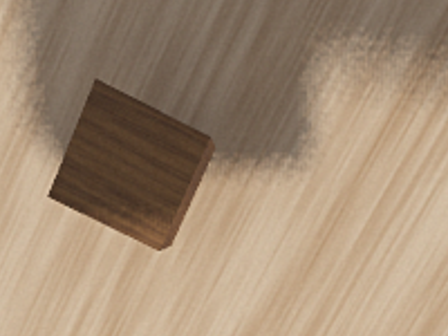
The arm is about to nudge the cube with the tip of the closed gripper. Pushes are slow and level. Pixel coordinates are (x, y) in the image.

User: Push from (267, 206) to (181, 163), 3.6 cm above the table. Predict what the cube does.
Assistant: It slides, and turns counterclockwise by about 20° (seen from above).
